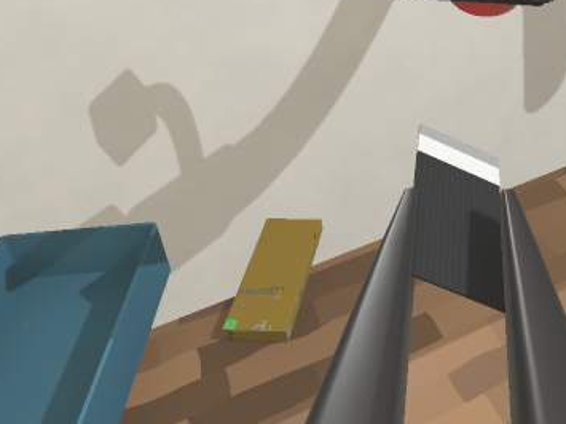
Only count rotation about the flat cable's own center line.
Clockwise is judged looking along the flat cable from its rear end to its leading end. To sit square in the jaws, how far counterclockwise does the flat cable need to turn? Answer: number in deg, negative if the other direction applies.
+27.8
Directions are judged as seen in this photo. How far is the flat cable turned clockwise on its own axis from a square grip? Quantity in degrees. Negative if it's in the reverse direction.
+27.8
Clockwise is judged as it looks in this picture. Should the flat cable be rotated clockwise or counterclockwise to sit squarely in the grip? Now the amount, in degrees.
27.8° counterclockwise
